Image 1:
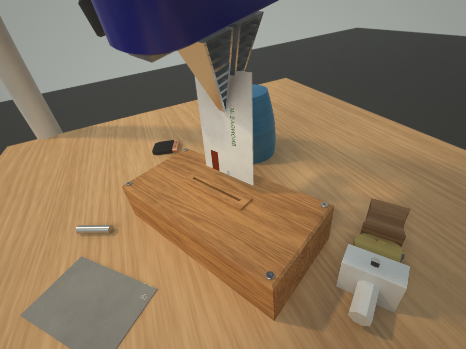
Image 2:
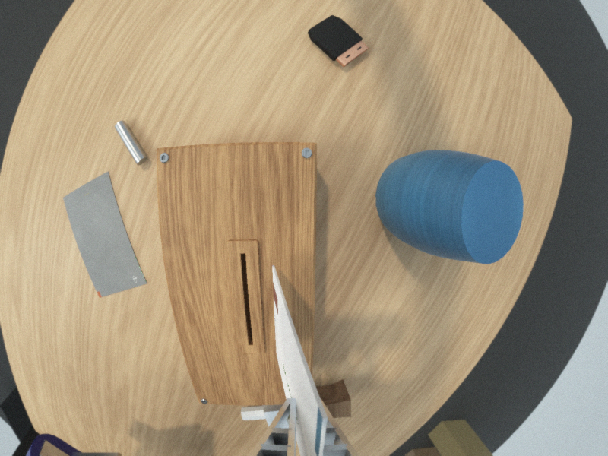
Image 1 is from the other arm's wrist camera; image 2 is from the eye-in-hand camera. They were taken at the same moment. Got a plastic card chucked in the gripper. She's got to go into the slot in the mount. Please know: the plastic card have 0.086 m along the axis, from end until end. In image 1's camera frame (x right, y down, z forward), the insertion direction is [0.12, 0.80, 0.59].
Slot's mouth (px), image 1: [215, 188]
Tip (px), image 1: [228, 174]
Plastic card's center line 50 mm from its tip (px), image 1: [224, 119]
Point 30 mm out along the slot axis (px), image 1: [209, 158]
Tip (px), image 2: [275, 314]
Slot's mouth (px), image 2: [246, 303]
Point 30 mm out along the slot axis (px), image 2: [241, 336]
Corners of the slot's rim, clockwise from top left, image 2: [240, 253], [245, 253], [253, 345], [248, 345]
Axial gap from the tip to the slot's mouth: 0.59 cm
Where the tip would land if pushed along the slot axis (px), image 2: [274, 308]
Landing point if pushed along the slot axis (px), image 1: [229, 180]
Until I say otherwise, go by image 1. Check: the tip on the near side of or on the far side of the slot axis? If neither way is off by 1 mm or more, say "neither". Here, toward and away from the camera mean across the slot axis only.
Far side
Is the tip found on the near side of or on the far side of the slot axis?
Far side
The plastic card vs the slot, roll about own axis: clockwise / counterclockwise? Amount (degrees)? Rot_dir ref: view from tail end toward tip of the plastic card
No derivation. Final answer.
0 degrees
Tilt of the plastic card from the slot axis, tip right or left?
Left
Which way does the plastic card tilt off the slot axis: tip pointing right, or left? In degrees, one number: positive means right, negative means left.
-4
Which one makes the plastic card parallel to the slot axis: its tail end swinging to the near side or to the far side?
Near side
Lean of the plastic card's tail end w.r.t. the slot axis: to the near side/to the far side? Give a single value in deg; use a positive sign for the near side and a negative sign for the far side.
-3
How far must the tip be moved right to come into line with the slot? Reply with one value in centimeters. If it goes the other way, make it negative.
-1.33
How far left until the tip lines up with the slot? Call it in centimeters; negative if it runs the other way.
1.33
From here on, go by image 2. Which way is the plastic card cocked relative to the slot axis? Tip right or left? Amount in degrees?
Left, 5 degrees
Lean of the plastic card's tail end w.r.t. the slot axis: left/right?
Right
